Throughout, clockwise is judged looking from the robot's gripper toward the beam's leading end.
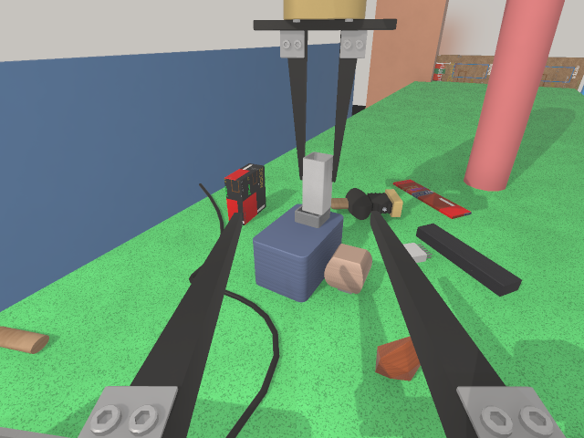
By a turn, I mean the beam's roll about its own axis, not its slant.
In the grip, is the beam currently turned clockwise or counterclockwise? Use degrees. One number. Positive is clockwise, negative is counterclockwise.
21
